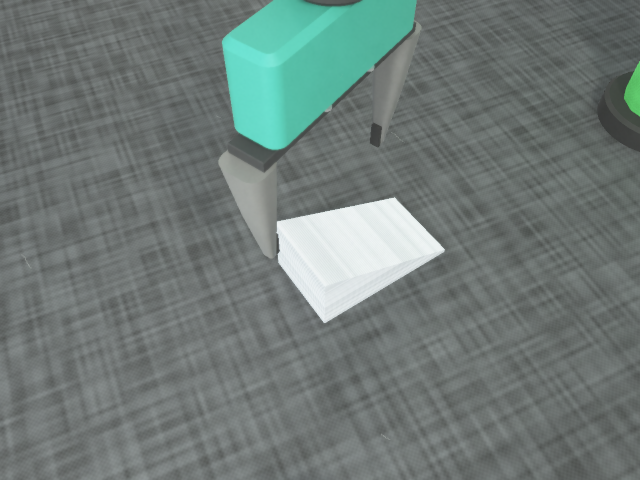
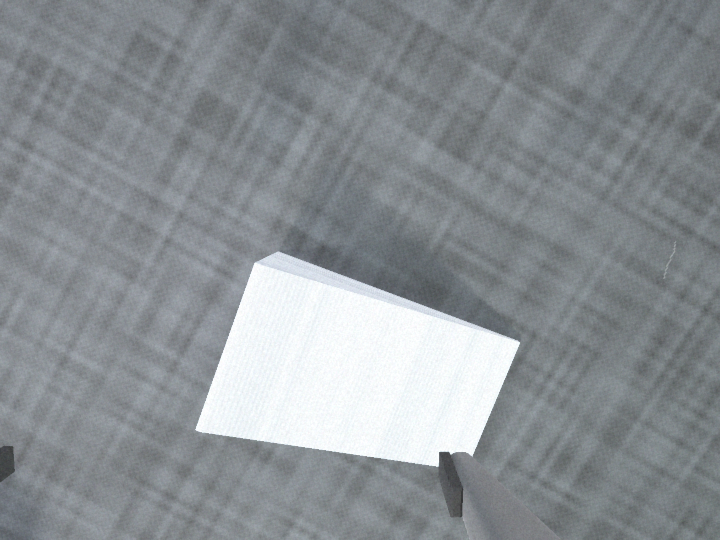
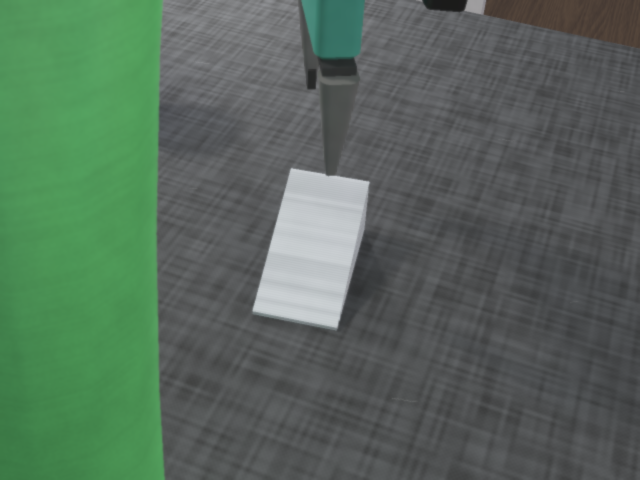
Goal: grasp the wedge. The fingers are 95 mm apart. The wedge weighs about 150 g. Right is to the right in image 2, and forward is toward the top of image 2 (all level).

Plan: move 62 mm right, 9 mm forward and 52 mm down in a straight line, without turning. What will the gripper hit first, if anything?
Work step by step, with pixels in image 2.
Path of the gripper's tip: (227, 460) to (458, 358)
Height above the table: 100 mm to 48 mm
Nothing is in the way.
Answer: Nothing
